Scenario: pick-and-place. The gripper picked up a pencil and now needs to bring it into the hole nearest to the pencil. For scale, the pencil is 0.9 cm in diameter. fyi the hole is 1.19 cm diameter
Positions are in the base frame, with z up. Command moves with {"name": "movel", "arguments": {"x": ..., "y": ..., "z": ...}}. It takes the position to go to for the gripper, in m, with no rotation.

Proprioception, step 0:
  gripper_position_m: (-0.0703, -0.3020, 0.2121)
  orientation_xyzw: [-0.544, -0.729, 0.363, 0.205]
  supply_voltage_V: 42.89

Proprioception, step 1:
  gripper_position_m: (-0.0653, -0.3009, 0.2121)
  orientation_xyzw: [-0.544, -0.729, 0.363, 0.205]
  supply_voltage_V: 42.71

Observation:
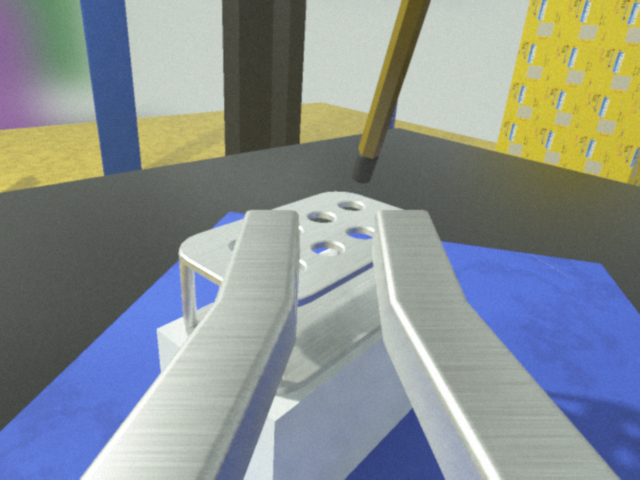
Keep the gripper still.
{"name": "movel", "arguments": {"x": -0.0653, "y": -0.3009, "z": 0.2121}}
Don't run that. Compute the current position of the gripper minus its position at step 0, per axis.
(0.0050, 0.0011, 0.0000)
